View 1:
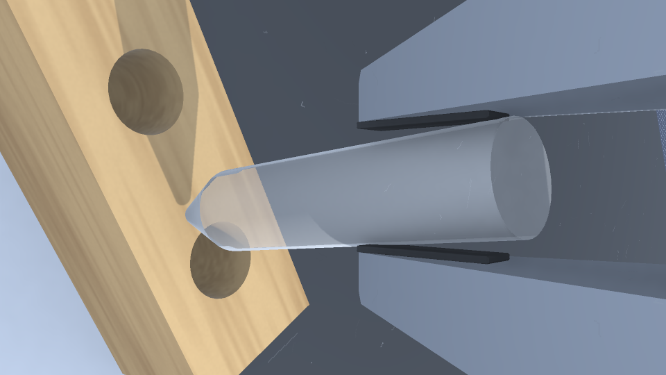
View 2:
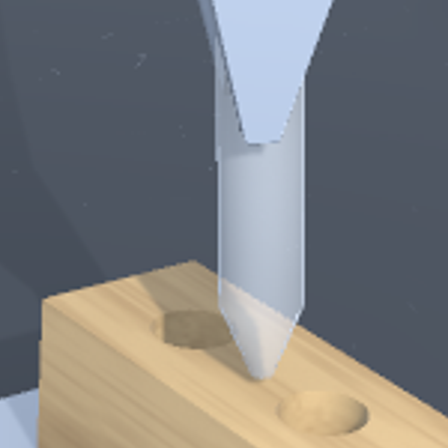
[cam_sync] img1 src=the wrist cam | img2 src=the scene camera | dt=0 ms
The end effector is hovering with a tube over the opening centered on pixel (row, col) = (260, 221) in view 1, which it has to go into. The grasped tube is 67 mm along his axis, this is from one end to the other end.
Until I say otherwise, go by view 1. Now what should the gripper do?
Tilt the tube's rear end 5 degrees down in the image and 4 degrees away from the camera, pivoting on its tip. Move the tube 8.2 mm down in the image and 9.9 mm away from the camera. Then slide it straight in.

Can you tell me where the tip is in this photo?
[193, 214]

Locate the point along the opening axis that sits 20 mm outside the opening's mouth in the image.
[293, 268]

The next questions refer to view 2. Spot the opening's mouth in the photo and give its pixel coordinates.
[322, 412]

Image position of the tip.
[262, 374]

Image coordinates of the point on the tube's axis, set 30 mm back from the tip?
[261, 203]

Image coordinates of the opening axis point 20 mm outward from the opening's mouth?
[332, 303]

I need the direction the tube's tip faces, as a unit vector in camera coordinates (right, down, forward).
[-0.03, 0.96, 0.28]

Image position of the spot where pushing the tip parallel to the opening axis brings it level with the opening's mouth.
[261, 387]

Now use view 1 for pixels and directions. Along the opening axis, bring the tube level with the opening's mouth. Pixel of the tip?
[185, 214]
